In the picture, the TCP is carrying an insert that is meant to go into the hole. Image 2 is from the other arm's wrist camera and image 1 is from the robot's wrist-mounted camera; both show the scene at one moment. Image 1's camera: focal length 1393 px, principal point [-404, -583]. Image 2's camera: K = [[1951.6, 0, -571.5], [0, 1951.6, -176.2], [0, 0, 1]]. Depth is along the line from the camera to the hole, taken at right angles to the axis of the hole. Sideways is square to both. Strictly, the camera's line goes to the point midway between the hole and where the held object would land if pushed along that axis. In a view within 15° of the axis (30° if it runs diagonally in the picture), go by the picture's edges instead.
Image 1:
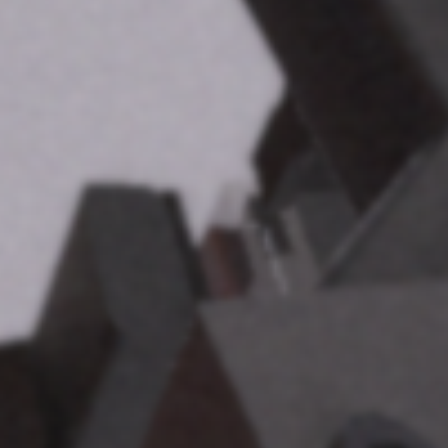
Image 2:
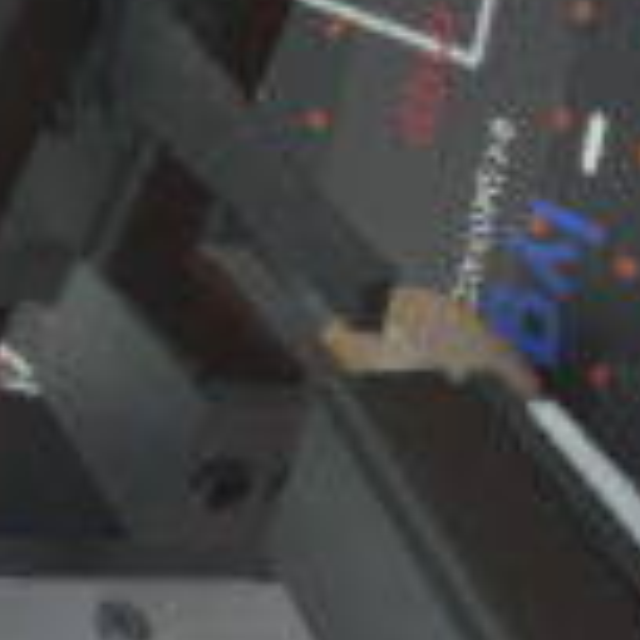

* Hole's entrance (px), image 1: [270, 226]
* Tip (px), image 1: [269, 188]
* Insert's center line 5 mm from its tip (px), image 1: [284, 153]
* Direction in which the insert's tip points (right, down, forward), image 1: [-0.03, 0.87, 0.50]
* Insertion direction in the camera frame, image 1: [-0.03, 0.87, 0.49]
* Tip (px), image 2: [374, 307]
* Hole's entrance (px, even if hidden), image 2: [411, 377]
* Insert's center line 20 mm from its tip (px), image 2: [204, 118]
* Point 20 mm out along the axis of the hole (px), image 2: [228, 166]
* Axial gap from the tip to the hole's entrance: 6.4 mm
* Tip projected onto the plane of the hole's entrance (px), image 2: [439, 381]
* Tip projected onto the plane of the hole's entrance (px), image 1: [249, 231]

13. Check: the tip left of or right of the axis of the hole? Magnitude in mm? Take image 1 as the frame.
1.2 mm left

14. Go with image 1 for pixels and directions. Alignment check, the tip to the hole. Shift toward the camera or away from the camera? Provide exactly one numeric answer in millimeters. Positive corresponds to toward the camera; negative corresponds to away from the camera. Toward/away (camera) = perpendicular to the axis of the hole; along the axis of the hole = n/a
-1.6

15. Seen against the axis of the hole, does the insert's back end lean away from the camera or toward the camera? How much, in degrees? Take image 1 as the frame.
1° toward
